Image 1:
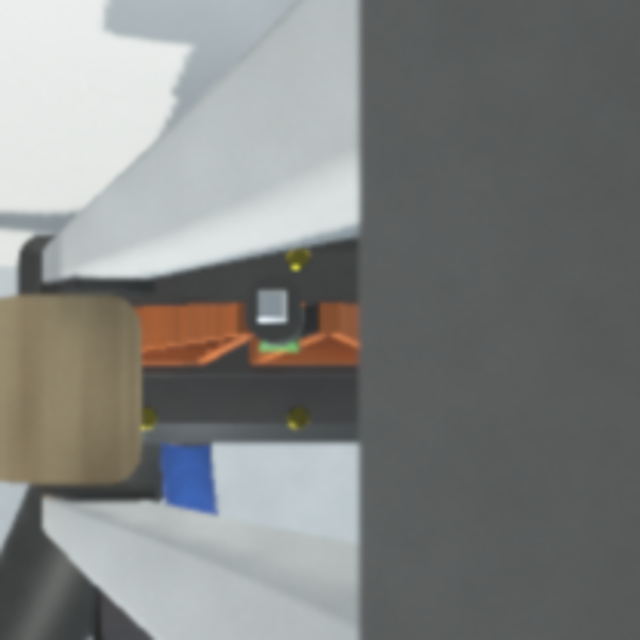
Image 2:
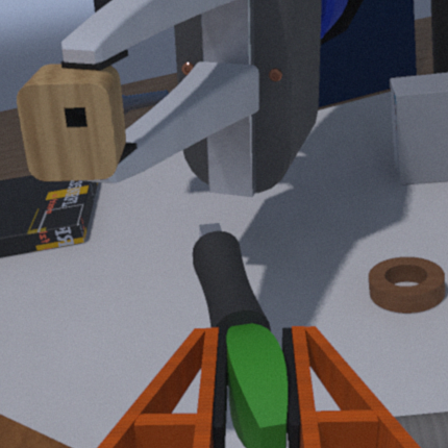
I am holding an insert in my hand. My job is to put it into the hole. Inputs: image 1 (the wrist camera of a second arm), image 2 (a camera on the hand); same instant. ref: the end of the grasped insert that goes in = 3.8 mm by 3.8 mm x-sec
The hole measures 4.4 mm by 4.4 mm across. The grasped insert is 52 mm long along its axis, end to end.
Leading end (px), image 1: [271, 305]
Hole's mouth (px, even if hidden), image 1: [78, 417]
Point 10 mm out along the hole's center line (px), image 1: [79, 415]
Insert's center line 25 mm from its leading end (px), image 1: [276, 314]
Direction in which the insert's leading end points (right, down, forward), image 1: [-0.22, 0.01, -0.98]
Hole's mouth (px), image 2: [75, 117]
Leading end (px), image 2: [209, 232]
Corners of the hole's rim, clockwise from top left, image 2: [63, 107], [85, 107], [87, 127], [66, 127]
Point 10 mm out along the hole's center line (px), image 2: [65, 134]
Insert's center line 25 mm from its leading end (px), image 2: [233, 310]
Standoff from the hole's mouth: 23.3 mm
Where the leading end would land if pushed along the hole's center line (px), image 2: [210, 180]
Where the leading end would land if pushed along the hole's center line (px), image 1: [294, 294]
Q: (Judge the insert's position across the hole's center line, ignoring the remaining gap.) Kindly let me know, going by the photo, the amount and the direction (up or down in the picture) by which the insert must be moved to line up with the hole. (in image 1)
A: Down, 15.5 mm
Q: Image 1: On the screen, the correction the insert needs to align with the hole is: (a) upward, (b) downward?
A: (b) downward
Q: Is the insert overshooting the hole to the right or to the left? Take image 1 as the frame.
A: right
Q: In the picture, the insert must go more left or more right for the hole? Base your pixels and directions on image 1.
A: More left
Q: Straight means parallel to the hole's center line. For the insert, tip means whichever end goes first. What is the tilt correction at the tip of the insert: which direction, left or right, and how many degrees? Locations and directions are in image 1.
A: Right, 9°
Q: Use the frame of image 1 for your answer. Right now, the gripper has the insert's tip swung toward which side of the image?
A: Left
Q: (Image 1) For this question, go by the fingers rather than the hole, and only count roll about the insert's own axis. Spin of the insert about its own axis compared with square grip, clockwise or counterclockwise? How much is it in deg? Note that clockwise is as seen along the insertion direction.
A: 0°
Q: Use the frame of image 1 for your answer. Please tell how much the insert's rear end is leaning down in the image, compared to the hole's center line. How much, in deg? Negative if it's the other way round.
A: 0
